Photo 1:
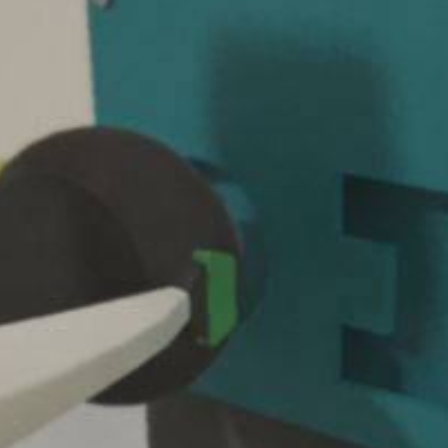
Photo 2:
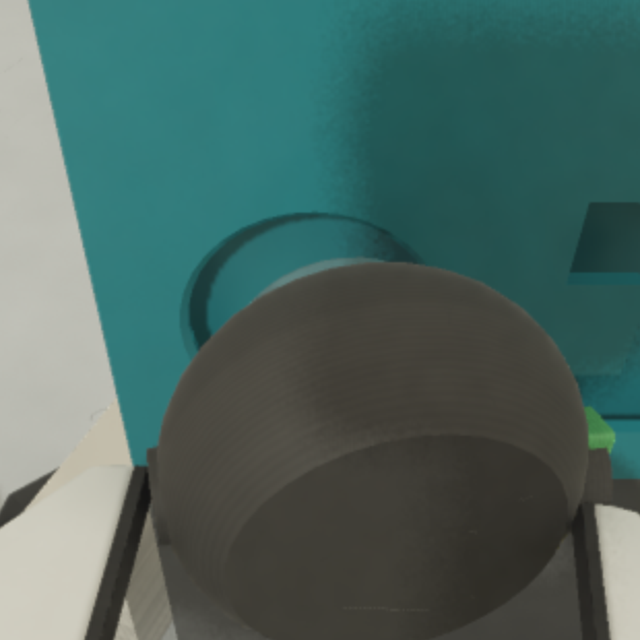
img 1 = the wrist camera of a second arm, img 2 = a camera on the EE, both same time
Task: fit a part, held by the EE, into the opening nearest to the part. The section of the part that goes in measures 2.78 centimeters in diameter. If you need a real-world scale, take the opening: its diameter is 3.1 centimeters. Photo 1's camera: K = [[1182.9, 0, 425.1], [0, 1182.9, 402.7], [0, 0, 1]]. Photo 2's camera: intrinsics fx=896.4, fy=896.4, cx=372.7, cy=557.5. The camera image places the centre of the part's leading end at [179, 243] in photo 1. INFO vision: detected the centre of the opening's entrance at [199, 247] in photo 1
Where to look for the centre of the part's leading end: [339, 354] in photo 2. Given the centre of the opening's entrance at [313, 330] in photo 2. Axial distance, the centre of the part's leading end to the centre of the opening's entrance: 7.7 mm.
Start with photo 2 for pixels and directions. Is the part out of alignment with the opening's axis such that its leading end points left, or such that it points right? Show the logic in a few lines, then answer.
Leading end at [339, 354]
30 mm back along its center line: [398, 554]
If it were straight, that would be at [353, 559]
The difference has a component of 45.3 px right
At about 10.12 px/mm, that's 45.3 / 10.12 = 4.5 mm
Its back end leans asin(4.5 / 30) = 9° that way, so its leading end points left
Answer: Left
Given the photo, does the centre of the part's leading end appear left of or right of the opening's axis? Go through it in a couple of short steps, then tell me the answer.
Leading end at [339, 354], opening at [313, 330]
Gap along the axis ≈ 7.7 mm
Pushed straight in, it lands at [336, 312]
Its miss has a component of 23.9 px right
Scale that way ≈ 8.05 px/mm
Offset = 23.9 / 8.05 = 3.0 mm
Answer: Right
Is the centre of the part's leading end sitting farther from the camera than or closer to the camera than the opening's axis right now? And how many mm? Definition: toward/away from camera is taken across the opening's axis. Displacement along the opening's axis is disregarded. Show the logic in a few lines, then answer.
Photo 2: leading end at [339, 354], opening at [313, 330]
Photo 1: leading end at [179, 243], opening at [199, 247]
Let g be the gap along the axis, d the offset away from photo 2's camera, and s the offset to the right in photo 2
s ≈ 3.0 mm
In photo 2 it looks 2.8 mm out along the axis: 0.64 g + 0.77 d - 0.02 s = 2.8
In photo 1 it looks -1.6 mm across the axis (down is positive): 0.95 d + 0.3 s = -1.6
Solving: g = 7.6 mm, d = -2.6 mm
Answer: 2.6 mm closer
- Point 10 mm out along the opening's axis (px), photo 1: [159, 259]
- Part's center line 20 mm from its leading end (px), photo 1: [104, 270]
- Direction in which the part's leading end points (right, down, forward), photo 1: [0.42, -0.33, 0.84]
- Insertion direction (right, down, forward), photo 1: [0.55, -0.30, 0.78]
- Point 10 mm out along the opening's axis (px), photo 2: [316, 385]
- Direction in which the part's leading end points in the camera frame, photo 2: [-0.22, -0.79, 0.57]
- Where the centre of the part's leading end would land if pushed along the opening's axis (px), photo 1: [210, 235]
